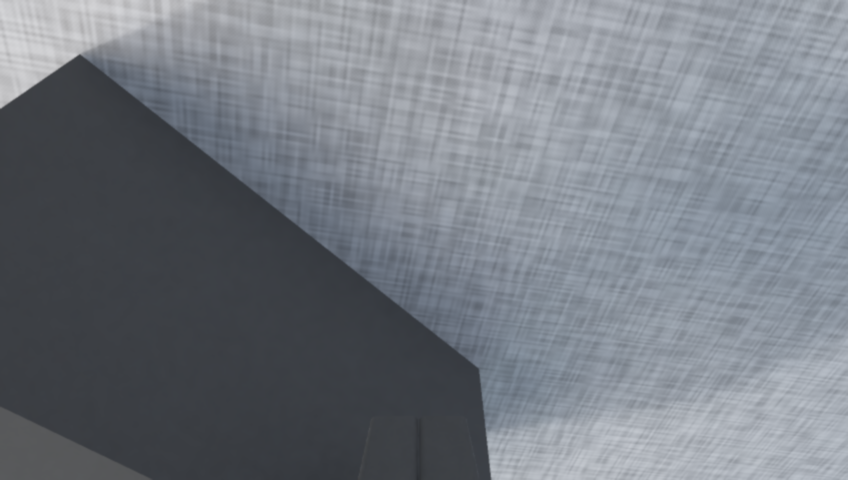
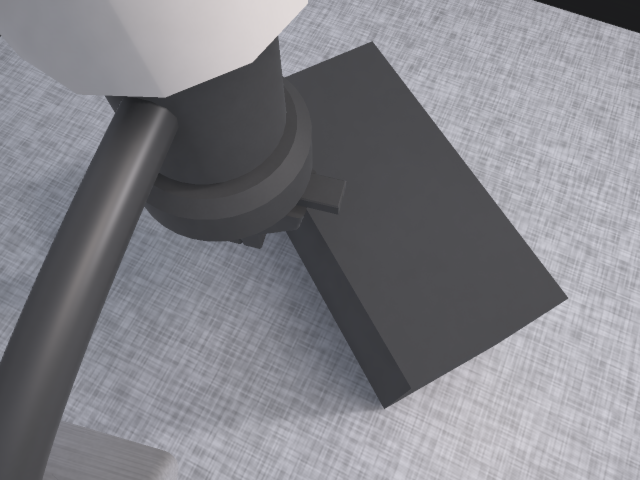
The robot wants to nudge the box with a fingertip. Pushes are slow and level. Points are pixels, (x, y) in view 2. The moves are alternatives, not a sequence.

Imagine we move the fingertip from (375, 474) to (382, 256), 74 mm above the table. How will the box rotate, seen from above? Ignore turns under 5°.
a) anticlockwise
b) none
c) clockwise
a

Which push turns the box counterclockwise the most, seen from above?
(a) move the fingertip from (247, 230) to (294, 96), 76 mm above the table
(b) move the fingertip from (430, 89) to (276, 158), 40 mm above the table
(b)
